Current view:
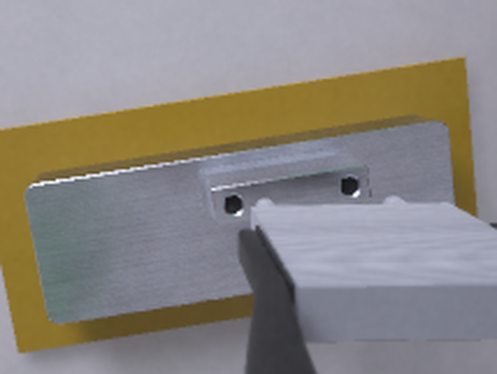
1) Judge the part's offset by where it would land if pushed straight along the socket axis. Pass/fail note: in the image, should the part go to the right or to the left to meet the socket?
To the left
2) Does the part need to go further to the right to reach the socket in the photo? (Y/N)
N
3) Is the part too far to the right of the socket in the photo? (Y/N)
Y
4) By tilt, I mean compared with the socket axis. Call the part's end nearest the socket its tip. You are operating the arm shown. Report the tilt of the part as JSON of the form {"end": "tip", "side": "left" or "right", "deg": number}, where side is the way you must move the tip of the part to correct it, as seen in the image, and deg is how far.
{"end": "tip", "side": "left", "deg": 2}
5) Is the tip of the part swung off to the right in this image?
Yes.
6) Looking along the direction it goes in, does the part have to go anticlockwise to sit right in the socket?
Yes
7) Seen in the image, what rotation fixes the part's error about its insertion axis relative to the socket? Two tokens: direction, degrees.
anticlockwise 7
